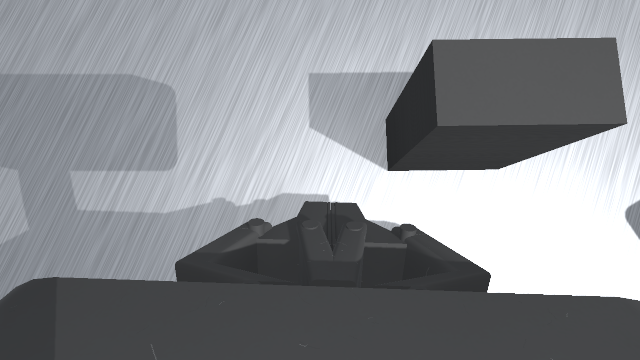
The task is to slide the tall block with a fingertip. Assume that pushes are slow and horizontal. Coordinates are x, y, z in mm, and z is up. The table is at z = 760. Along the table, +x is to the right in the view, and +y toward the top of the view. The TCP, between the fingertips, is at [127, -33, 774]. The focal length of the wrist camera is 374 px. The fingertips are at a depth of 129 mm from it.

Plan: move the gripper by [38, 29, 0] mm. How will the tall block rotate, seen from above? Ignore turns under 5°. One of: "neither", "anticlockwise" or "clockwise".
clockwise
